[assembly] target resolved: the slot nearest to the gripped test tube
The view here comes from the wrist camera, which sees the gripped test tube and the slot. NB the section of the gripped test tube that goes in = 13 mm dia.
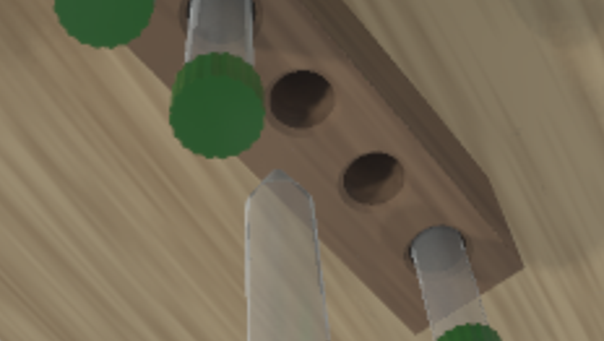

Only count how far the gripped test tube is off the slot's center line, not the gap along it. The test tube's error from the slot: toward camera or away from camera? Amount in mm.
Away from camera, 1.8 mm.
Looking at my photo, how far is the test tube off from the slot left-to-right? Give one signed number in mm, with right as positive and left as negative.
-6.8 mm
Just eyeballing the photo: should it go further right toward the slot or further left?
It should go further right.
